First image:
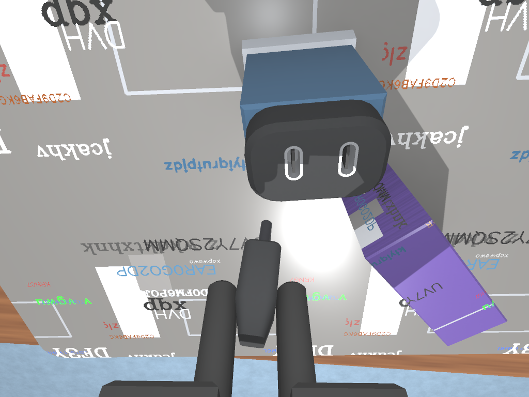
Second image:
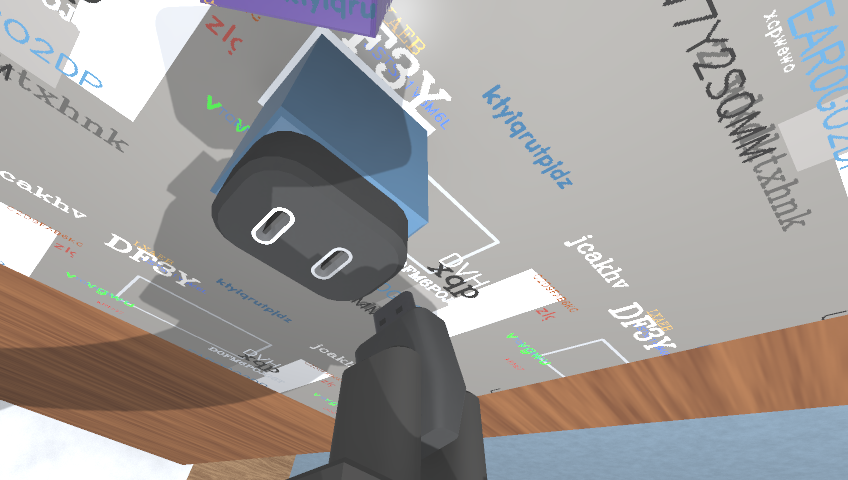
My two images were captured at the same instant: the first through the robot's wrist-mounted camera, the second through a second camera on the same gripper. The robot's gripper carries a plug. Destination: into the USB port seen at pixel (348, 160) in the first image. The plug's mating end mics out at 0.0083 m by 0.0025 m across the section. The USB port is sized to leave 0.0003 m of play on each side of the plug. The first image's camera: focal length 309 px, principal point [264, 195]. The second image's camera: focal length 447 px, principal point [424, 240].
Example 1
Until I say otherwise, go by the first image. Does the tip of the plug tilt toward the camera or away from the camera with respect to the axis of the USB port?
toward
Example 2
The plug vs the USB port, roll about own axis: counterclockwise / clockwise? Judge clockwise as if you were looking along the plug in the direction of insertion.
clockwise
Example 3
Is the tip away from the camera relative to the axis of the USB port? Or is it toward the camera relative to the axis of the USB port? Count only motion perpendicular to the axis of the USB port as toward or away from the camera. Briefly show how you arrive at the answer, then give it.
The first image: tip at [266, 229], USB port at [348, 160]
The second image: tip at [392, 304], USB port at [272, 226]
Let g be the gap along the axis, d the offset away from the first image's camera, and s the offset to the right in the first image
s ≈ -22.0 mm
In the first image it looks 8.9 mm out along the axis: 0.61 g + 0.77 d + 0.18 s = 8.9
In the second image it looks 5.4 mm out along the axis: 0.68 g - 0.72 d - 0.13 s = 5.4
Solving: g = 11.6 mm, d = 7.5 mm
Final answer: away
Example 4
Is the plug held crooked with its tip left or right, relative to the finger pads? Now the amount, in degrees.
right, 6°
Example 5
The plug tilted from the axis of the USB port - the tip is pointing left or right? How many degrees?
right, 9°
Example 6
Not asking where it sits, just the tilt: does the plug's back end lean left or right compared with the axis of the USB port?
left
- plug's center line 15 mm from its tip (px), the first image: [258, 289]
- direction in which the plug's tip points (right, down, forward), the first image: [0.12, -0.78, 0.62]
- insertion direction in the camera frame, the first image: [0.00, -0.66, 0.75]
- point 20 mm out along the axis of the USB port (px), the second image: [237, 312]
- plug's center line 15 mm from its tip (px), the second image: [408, 379]
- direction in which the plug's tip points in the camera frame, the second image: [-0.21, -0.62, 0.75]
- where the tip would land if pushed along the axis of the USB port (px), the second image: [395, 257]
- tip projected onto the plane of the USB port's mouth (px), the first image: [266, 196]
